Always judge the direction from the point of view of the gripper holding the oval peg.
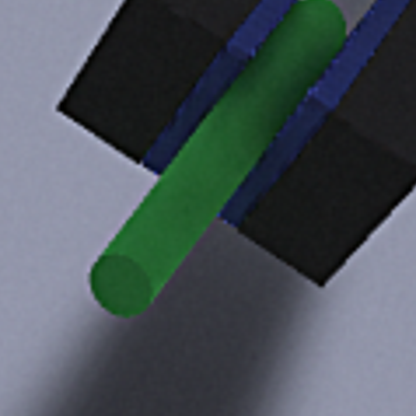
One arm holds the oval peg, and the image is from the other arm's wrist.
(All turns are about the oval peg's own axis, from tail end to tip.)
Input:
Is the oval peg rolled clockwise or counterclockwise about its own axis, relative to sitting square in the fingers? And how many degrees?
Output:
clockwise, 11 degrees
